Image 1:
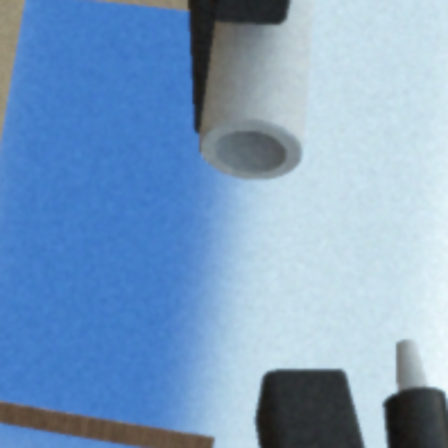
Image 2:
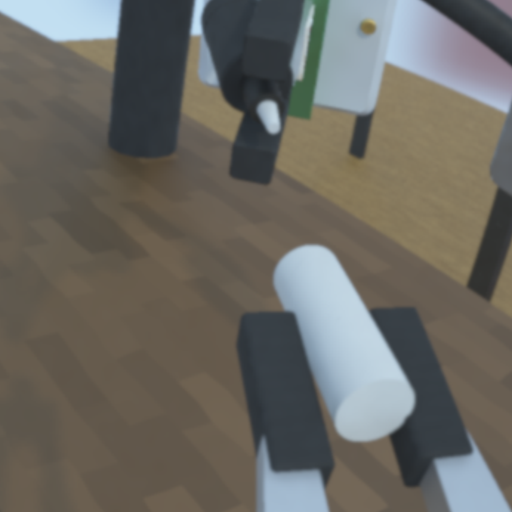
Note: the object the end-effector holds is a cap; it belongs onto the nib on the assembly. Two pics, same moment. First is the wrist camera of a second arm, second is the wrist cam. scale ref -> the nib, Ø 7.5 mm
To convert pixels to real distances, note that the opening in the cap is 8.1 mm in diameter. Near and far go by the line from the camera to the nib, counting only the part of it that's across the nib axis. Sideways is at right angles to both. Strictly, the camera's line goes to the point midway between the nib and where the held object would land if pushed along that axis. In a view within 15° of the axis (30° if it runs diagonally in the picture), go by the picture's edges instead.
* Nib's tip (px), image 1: (405, 343)
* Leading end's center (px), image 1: (250, 152)
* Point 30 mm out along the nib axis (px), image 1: (365, 119)
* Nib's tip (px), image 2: (274, 128)
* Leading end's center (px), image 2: (305, 273)
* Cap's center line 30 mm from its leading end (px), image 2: (364, 389)
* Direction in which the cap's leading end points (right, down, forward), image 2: [-0.07, -0.50, 0.87]
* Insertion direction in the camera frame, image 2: [-0.01, -0.65, 0.76]
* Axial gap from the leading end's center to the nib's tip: 0.0221 m
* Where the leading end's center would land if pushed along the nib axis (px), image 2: (281, 194)
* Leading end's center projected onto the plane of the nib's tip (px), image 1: (270, 329)

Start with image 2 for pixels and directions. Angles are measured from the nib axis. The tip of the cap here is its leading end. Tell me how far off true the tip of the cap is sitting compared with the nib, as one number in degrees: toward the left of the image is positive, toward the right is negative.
6.9°

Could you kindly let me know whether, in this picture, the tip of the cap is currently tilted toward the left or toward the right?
The tip is tilted toward the left.

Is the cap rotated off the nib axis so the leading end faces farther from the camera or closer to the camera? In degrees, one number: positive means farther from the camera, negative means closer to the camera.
+8.5

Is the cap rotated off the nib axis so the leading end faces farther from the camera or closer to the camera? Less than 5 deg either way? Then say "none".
Farther

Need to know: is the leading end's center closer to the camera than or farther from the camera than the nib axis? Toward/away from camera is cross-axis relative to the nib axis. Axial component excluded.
Farther

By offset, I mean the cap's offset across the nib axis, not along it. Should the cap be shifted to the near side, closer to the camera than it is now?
Yes
